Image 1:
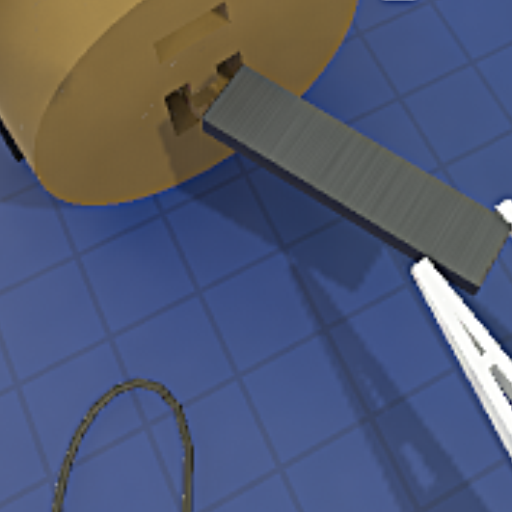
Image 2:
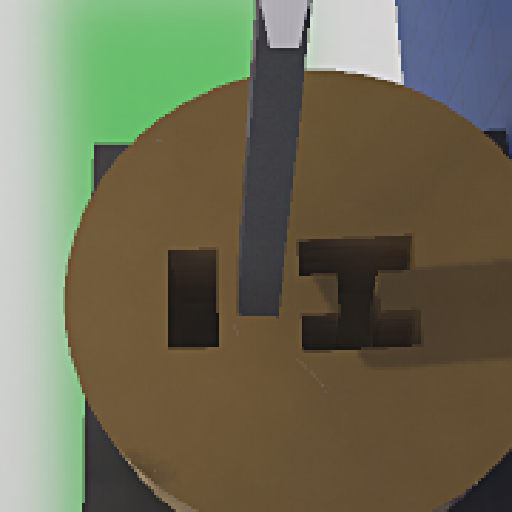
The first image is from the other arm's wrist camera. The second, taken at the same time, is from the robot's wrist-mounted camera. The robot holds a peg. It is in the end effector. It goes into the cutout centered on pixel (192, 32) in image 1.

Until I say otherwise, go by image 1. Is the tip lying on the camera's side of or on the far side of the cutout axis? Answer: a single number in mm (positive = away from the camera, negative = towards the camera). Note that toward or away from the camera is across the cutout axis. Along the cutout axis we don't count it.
+13.0

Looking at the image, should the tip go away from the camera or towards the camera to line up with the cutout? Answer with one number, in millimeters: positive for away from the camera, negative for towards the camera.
-13.0

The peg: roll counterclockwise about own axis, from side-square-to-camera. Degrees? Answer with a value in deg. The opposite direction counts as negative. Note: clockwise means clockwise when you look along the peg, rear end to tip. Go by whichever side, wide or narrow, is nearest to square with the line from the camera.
-21

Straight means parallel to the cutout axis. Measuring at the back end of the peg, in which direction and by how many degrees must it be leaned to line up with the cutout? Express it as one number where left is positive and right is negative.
+21°

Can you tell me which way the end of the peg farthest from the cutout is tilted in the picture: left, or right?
Right

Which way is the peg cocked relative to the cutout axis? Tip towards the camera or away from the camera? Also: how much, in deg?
Towards, 10°

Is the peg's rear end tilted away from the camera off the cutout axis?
Yes

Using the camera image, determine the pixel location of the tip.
(221, 96)

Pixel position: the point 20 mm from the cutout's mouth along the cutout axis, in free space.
(233, 87)

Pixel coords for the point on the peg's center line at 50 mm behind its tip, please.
(383, 193)

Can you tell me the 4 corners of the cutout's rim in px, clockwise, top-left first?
(153, 43), (225, 1), (229, 22), (159, 63)

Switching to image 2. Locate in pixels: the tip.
(257, 281)

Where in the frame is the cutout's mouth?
(192, 298)

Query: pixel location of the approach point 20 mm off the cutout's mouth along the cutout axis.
(185, 265)

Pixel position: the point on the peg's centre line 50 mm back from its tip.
(275, 79)

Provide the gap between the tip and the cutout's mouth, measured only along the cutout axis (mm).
13.3 mm

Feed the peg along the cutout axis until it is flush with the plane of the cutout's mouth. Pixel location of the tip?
(259, 302)

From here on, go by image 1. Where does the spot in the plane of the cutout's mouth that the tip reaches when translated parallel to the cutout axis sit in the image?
(195, 60)
